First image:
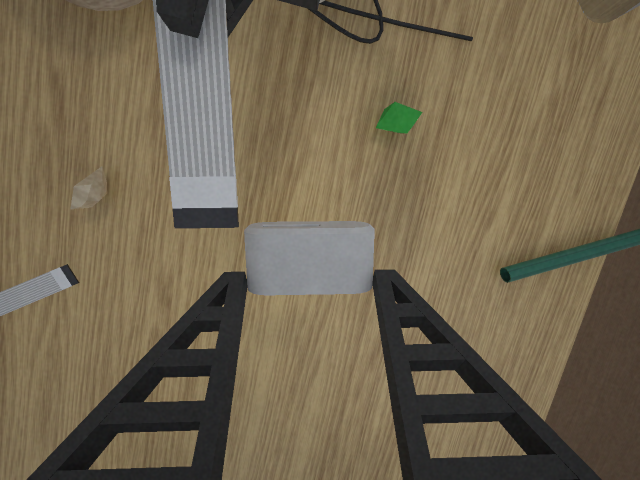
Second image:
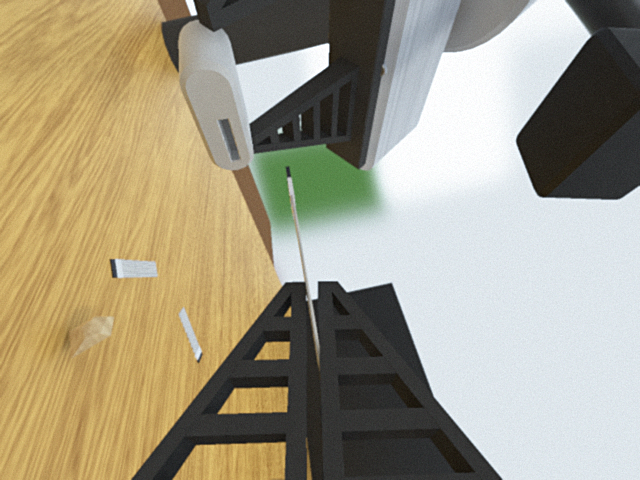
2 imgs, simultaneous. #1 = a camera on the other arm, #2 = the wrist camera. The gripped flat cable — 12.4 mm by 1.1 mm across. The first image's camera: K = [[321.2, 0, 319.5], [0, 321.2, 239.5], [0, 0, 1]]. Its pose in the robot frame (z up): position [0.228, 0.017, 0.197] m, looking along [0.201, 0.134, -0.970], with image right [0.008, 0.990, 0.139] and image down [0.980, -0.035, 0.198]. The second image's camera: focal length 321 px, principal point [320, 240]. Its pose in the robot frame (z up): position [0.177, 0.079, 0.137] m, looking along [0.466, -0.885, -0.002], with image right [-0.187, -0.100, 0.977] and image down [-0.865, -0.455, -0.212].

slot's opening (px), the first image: [291, 225]
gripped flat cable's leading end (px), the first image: [207, 227]
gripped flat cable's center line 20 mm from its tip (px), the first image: [198, 122]
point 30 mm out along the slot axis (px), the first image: [287, 92]
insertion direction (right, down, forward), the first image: [0.00, 0.97, 0.23]
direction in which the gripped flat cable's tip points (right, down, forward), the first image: [0.01, 0.98, 0.19]
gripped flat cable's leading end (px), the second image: [289, 180]
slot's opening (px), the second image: [230, 142]
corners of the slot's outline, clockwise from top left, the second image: [218, 120], [227, 119], [240, 160], [232, 161]
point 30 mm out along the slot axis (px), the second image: [242, 245]
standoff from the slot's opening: 2.2 mm
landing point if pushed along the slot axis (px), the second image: [287, 174]
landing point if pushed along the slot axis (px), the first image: [207, 238]
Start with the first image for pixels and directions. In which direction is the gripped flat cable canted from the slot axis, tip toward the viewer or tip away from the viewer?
toward
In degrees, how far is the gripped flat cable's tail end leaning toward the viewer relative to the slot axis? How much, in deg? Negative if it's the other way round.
-2
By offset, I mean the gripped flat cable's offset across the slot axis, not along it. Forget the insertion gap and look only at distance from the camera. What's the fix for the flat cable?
Move it away from the camera.
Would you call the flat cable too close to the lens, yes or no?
Yes
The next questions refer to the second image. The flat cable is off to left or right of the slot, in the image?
Right
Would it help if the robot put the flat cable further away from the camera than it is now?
No
